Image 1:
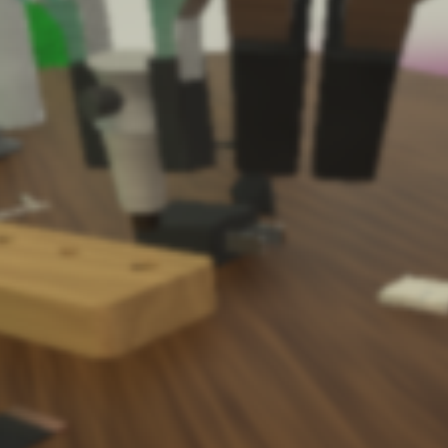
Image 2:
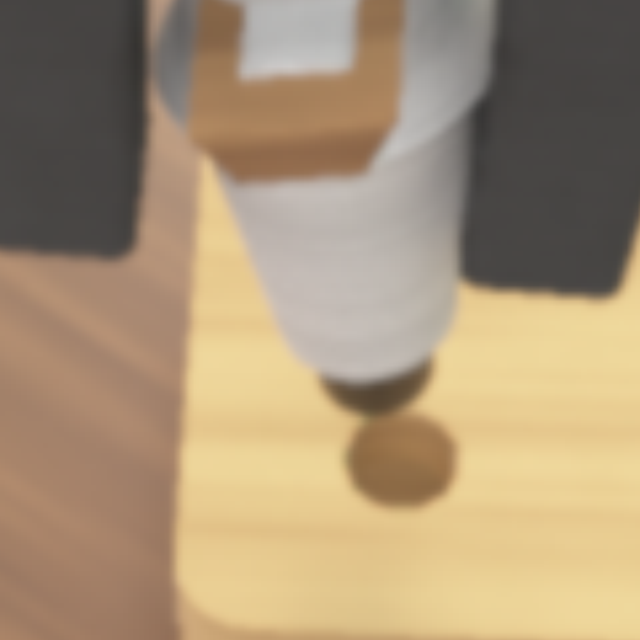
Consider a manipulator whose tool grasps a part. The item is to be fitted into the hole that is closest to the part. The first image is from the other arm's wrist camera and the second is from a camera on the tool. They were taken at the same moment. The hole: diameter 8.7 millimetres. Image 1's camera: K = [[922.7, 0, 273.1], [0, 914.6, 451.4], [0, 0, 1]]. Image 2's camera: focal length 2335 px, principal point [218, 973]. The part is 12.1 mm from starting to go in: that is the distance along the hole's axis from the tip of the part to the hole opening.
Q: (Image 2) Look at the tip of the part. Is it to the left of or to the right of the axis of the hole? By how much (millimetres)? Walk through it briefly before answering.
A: Tip at [376, 371], hole at [402, 459]
Gap along the axis ≈ 12.1 mm
Pushed straight in, it lands at [369, 465]
Its miss has a component of 31.6 px to the left
Scale that way ≈ 13.06 px/mm
Offset = 31.6 / 13.06 = 2.4 mm
Final answer: left, 2.4 mm

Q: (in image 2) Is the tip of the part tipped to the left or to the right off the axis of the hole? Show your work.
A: Tip at [376, 371]
30 mm back along its center line: [327, 41]
If it were straight, that would be at [399, 75]
The difference has a component of 75.2 px to the left
At about 16.65 px/mm, that's 75.2 / 16.65 = 4.5 mm
Its top leans asin(4.5 / 30) = 9° that way, so its tip points to the right
Final answer: right

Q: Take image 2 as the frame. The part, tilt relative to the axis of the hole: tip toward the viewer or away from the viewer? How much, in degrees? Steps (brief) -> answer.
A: If it were straight, the part would be seen about 35° from end-on
It's seen about 41° from end-on
Its top leans 41 - 35 = 6° away from the viewer, so its tip points toward the viewer
Final answer: toward, 6°

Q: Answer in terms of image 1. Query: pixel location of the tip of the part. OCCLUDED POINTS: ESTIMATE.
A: [145, 225]

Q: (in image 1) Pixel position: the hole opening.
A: [144, 265]

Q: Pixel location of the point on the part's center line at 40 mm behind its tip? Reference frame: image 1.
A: [131, 83]

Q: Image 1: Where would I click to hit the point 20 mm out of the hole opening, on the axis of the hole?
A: [134, 198]

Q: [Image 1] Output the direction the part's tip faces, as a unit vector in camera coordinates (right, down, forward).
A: [0.01, 0.79, 0.61]

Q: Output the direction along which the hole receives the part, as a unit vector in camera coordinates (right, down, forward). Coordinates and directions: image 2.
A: [0.02, 0.35, 0.94]

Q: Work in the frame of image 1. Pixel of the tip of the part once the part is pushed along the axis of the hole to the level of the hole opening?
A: [151, 266]

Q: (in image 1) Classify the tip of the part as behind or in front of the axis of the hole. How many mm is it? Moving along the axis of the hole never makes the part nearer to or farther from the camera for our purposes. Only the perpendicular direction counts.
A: in front, 1.4 mm
